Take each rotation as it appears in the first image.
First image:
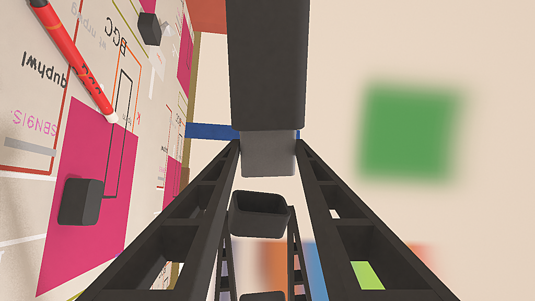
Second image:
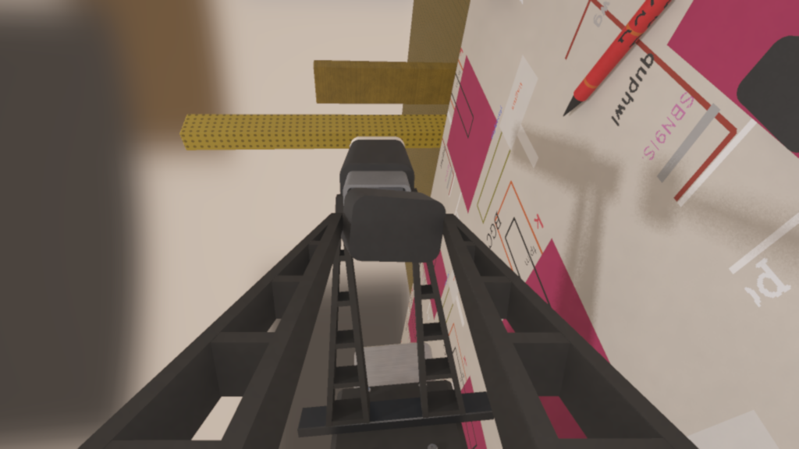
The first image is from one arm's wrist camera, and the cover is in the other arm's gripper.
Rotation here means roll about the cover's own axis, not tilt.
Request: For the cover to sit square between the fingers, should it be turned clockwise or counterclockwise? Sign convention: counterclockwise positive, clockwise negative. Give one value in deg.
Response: -7
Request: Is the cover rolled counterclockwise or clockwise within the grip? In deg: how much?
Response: 7 degrees counterclockwise
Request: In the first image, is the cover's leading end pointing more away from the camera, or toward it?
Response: toward
